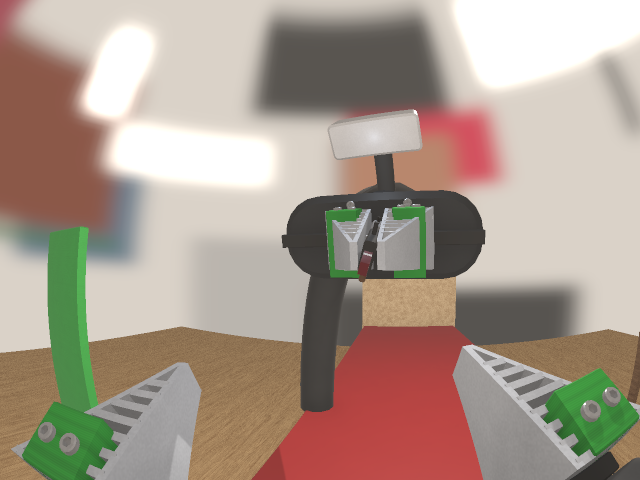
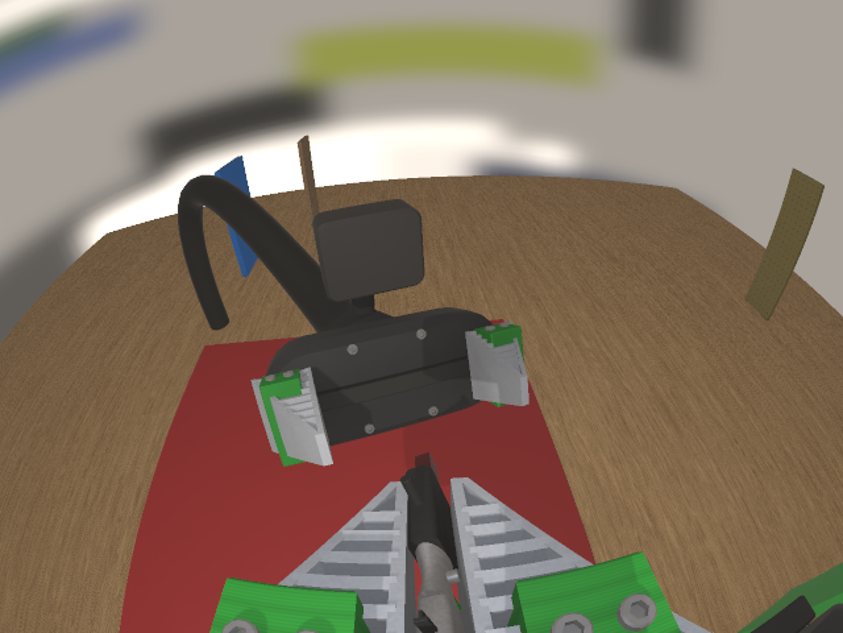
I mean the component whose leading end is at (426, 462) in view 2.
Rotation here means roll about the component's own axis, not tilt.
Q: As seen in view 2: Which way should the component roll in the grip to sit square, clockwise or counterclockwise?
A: Clockwise

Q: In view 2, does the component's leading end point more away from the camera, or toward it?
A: Away

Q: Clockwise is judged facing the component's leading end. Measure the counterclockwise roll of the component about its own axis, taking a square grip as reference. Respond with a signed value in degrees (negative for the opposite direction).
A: -18

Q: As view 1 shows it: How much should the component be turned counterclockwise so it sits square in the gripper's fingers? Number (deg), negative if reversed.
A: +18
